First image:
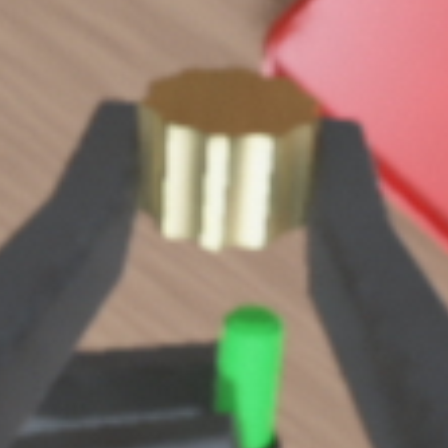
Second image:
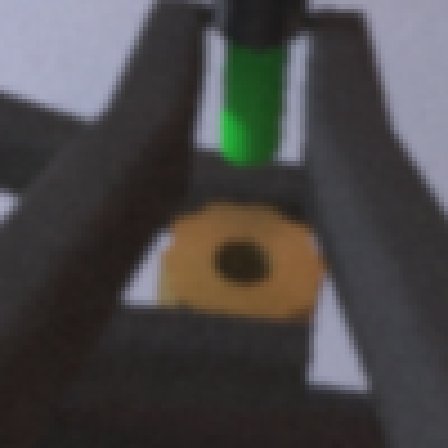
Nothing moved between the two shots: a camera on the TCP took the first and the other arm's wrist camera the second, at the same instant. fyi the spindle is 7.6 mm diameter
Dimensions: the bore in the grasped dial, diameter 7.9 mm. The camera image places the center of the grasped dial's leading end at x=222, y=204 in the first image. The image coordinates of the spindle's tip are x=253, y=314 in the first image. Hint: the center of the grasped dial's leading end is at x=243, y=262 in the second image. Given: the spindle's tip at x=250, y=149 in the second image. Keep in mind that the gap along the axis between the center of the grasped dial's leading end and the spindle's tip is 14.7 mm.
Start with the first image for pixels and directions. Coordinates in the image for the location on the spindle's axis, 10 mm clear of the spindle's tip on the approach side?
x=259, y=243
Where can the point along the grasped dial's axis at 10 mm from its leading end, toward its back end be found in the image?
x=228, y=128
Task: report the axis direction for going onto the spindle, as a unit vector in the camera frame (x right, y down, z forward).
[-0.04, 0.90, 0.43]
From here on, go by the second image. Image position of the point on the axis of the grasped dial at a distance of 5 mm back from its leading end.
x=239, y=288
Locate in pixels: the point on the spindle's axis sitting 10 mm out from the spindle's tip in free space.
x=246, y=208
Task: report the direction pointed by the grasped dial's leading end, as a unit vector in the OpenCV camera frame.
[0.06, -0.73, -0.68]
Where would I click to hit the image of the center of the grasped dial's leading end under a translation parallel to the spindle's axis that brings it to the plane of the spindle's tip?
x=249, y=177
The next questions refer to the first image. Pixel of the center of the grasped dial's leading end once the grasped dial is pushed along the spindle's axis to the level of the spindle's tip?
x=214, y=310
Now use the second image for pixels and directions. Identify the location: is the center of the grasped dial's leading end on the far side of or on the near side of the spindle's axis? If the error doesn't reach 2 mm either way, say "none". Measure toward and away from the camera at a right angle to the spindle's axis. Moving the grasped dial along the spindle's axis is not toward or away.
near side
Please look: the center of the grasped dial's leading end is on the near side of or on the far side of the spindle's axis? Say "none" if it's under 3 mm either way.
near side
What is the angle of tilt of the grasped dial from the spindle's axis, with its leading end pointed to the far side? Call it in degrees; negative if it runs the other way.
0.0
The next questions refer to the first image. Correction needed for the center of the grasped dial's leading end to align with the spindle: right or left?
right
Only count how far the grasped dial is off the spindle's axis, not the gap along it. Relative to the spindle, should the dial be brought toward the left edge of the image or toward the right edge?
It should be brought toward the right edge.
